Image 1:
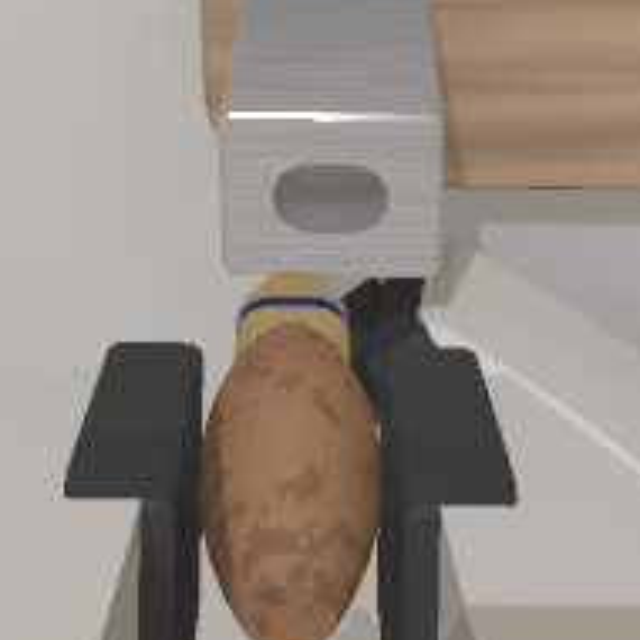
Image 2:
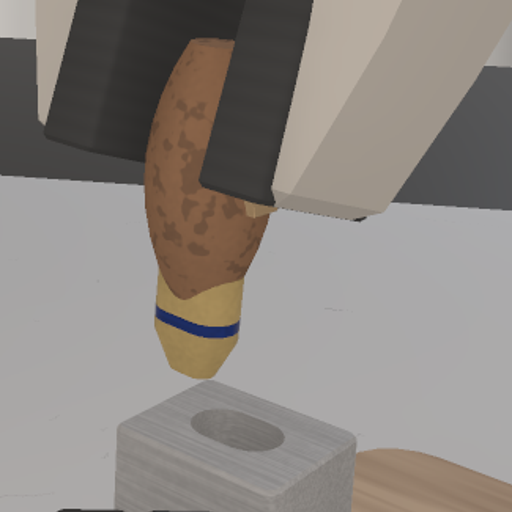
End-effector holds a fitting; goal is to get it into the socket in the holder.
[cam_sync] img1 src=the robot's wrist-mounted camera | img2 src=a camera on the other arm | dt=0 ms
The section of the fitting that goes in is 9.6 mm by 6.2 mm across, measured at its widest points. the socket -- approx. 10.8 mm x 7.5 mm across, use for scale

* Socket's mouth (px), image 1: (330, 198)
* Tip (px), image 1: (293, 287)
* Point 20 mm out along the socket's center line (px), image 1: (323, 337)
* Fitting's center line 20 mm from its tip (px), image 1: (290, 451)
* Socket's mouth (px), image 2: (236, 429)
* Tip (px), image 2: (192, 368)
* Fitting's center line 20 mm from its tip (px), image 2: (208, 189)
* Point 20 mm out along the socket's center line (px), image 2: (247, 254)
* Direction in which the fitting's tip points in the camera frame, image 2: [-0.07, 0.97, 0.23]
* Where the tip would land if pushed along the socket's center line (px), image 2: (188, 433)
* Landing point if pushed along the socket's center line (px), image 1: (297, 239)
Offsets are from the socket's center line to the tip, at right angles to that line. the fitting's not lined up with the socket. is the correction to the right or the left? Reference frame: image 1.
to the right
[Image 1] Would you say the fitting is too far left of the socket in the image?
Yes
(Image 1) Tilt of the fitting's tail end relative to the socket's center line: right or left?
Right
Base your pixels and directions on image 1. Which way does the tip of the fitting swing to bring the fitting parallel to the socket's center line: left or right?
Right
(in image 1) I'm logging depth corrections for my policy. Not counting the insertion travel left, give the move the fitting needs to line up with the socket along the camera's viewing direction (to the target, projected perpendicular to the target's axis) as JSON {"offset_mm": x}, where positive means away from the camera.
{"offset_mm": -4.7}
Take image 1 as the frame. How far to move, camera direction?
4.7 mm toward the camera.
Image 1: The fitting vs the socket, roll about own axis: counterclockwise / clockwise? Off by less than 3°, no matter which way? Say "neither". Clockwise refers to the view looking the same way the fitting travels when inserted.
neither
